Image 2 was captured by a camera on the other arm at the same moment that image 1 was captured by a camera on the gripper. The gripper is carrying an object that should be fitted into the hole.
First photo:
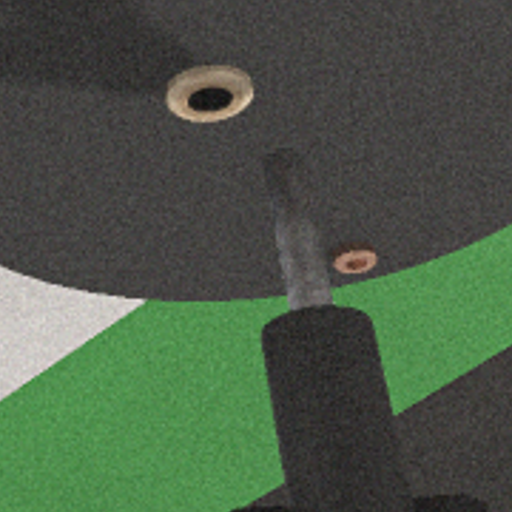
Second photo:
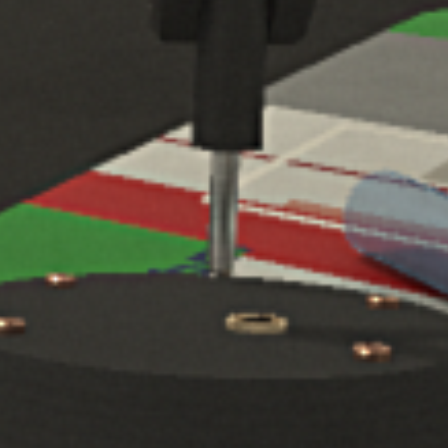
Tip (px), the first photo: (281, 155)
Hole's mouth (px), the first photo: (210, 99)
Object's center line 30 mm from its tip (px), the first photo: (342, 467)
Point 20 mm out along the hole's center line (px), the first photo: (240, 283)
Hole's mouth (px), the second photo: (257, 319)
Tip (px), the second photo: (220, 272)
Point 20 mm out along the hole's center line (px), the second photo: (263, 182)
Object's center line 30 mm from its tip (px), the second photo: (229, 63)
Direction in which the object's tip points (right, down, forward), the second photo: [-0.03, 0.99, 0.13]
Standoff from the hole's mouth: 7.0 mm
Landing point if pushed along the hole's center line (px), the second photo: (218, 320)
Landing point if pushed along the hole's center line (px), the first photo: (269, 94)
